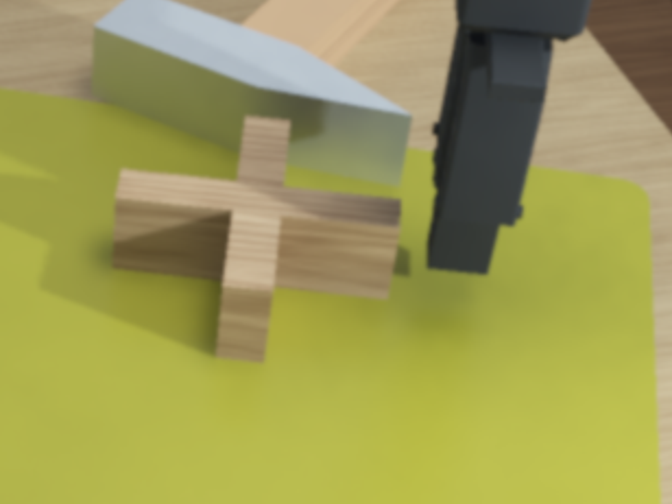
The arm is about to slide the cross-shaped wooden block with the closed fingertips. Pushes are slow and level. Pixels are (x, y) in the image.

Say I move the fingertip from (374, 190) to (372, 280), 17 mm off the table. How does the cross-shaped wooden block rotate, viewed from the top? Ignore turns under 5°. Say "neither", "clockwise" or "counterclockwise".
clockwise

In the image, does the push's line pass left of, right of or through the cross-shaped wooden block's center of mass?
Right of it

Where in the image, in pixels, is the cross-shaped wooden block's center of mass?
(254, 234)

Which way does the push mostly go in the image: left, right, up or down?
down
